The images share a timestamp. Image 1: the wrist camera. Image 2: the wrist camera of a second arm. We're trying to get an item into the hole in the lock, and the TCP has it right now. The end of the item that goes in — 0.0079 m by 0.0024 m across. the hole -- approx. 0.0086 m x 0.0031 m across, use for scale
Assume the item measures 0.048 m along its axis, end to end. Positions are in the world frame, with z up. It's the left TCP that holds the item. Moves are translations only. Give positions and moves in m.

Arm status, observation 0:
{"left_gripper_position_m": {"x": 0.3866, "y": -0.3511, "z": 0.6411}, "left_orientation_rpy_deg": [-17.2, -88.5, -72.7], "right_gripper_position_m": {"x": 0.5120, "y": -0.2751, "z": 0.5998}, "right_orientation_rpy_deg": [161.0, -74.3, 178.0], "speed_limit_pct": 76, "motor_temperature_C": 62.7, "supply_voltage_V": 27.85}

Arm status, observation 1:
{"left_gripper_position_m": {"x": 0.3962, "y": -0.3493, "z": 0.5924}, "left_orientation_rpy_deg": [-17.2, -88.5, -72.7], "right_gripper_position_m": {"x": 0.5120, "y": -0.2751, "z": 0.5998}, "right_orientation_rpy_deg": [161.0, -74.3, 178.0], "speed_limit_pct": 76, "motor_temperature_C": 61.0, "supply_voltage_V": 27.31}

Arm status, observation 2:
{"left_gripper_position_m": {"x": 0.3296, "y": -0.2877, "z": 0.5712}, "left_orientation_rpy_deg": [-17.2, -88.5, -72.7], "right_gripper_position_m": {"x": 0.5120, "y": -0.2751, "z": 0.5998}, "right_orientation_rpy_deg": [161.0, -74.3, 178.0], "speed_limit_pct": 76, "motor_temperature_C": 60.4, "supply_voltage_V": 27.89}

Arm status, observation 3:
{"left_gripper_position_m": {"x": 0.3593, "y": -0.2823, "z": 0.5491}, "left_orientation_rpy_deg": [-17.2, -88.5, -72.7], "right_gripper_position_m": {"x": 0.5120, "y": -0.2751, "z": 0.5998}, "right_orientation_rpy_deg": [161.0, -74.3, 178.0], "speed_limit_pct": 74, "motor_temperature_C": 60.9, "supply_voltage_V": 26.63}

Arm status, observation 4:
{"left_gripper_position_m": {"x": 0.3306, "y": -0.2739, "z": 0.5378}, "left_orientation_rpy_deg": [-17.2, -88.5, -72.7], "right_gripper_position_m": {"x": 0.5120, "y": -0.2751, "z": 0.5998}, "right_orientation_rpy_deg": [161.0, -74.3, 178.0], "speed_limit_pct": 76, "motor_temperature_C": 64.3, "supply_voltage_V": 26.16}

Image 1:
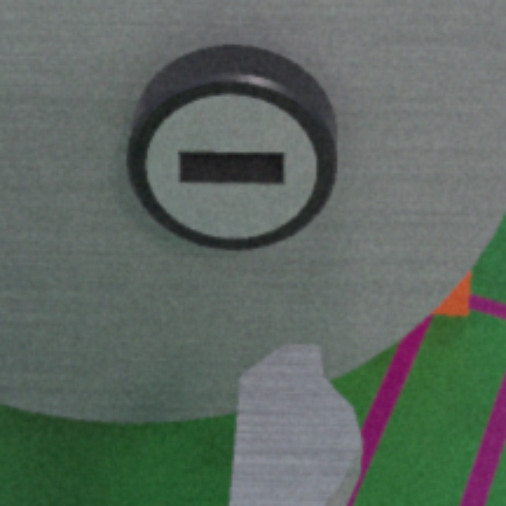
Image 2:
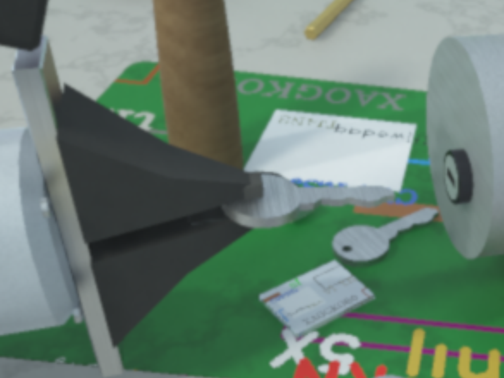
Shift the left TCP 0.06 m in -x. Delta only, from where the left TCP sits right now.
{"x": -0.0600, "y": 0.0000, "z": 0.0000}
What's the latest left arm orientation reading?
[-17.2, -88.5, -72.7]
